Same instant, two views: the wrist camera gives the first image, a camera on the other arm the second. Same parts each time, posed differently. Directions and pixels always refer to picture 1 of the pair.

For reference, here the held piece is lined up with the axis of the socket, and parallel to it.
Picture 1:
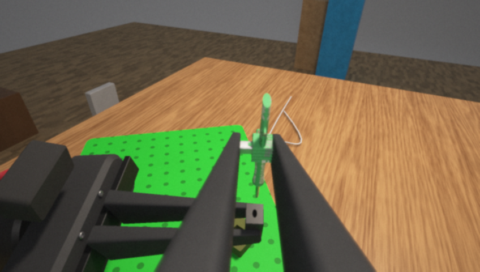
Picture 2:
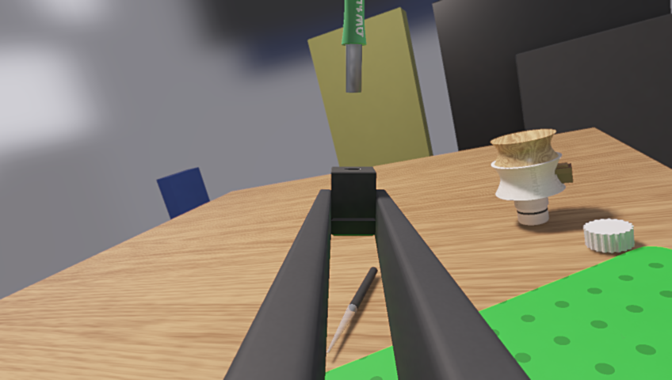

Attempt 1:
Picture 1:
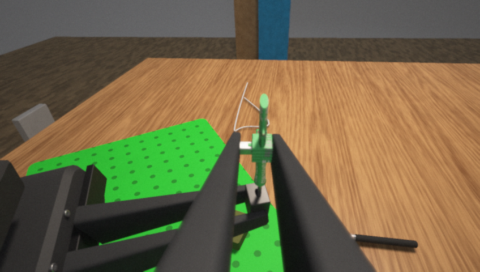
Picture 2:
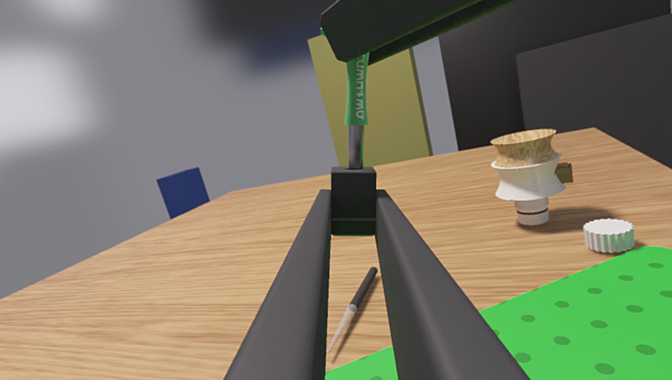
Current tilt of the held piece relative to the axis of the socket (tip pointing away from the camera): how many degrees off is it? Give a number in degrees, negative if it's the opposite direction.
1
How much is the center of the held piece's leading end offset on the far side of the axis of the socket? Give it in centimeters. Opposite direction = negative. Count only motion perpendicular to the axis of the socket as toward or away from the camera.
-0.1
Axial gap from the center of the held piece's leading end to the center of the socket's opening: 0.0 cm

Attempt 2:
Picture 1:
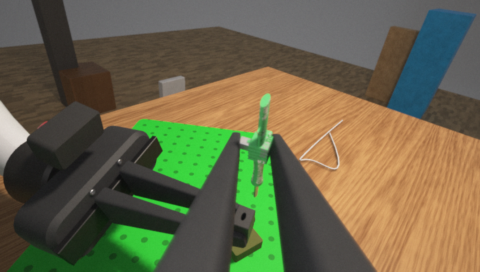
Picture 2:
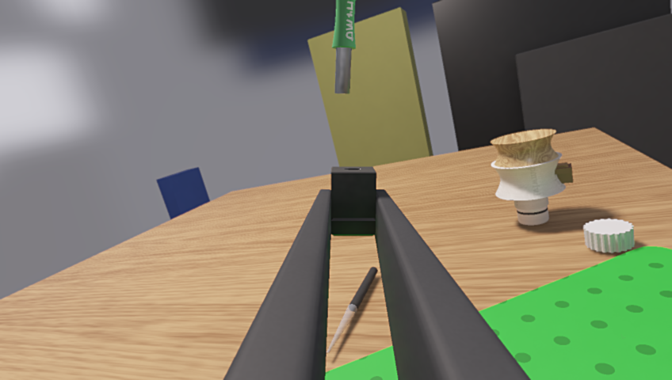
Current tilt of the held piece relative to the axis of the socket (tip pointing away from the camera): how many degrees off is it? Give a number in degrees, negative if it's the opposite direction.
2
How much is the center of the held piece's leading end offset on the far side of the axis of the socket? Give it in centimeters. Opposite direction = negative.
0.2
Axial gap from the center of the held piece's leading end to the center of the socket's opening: 2.7 cm

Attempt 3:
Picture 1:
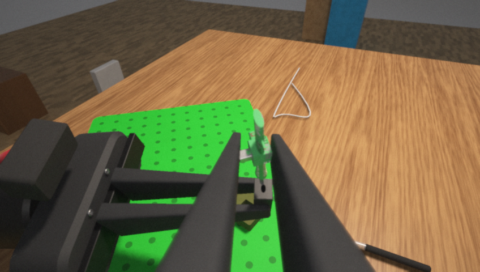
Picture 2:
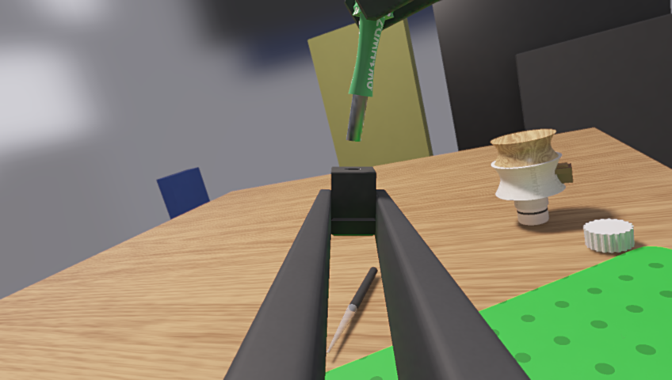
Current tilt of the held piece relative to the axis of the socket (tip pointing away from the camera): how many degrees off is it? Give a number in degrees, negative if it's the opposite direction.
8
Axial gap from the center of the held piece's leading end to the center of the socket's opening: 1.0 cm
